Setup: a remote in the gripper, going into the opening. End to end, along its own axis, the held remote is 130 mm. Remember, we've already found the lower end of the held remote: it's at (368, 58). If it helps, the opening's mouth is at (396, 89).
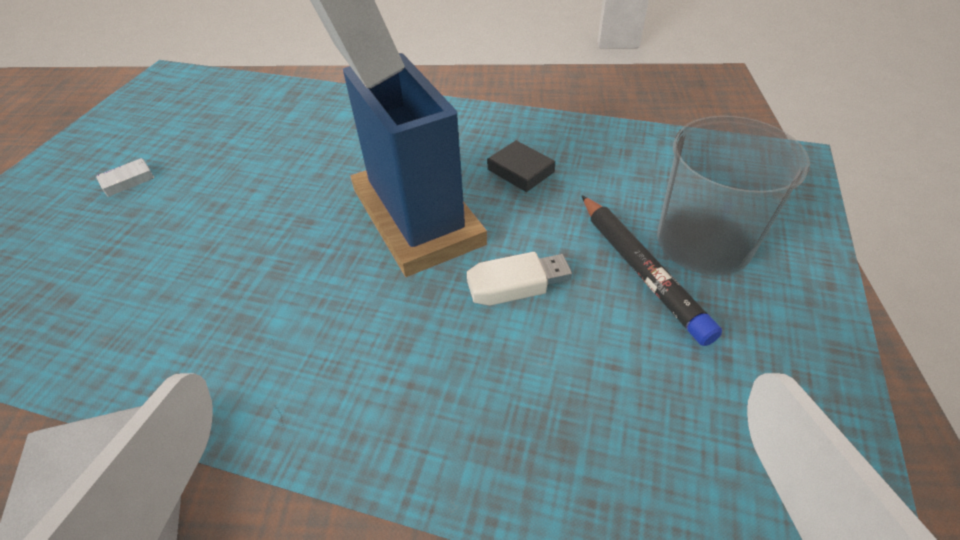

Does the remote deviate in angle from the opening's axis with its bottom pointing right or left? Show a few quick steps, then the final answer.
Bottom at (368, 58)
20 mm back along its center line: (343, 7)
If it were straight, that would be at (358, 3)
The difference has a component of 15.7 px left
At about 2.88 px/mm, that's 15.7 / 2.88 = 5.5 mm
Its top leans asin(5.5 / 20) = 16° that way, so its bottom points right
Answer: Right
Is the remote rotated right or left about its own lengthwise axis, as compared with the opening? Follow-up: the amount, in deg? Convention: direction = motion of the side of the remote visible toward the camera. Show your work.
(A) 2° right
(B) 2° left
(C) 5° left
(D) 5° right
Across its bottom, its midline runs from (354, 66) to (383, 50)
Matched to the opening, that would run from (354, 66) to (383, 49)
So it's rolled about 2° left
Answer: B
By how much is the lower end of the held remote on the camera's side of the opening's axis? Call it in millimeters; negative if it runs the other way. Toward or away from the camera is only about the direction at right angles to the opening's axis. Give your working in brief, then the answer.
Bottom at (368, 58), opening at (396, 89)
Gap along the axis ≈ 14.4 mm
Pushed straight in, it lands at (375, 92)
Its miss has a component of 0.6 px toward the camera
Scale that way ≈ 1.29 px/mm
Offset = 0.6 / 1.29 = 0.5 mm
Answer: 0.5
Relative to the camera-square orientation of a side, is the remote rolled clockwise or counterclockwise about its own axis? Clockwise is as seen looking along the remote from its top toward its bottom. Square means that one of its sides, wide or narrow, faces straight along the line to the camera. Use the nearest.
Counterclockwise
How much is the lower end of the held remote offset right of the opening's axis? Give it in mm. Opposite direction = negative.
-8.6
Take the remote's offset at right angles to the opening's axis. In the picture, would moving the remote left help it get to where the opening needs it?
No
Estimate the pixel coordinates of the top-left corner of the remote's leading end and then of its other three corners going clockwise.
(339, 47), (367, 32), (401, 70), (370, 88)
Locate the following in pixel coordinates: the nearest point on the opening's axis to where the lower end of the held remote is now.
(391, 54)
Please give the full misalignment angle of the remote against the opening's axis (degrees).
16
